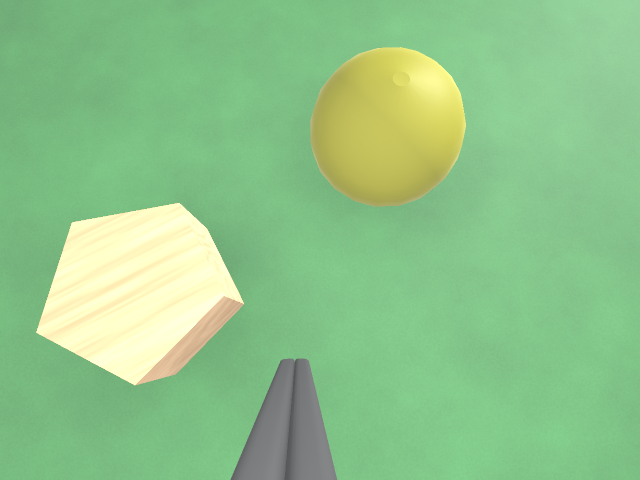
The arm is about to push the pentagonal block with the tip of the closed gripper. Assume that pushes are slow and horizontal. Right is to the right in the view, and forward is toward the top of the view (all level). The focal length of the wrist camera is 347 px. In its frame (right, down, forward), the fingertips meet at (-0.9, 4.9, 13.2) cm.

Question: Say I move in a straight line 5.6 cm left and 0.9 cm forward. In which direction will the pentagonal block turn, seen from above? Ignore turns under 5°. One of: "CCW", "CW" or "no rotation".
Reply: CW

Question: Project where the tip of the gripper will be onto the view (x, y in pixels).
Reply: (151, 344)

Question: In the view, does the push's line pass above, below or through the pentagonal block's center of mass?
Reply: Below it
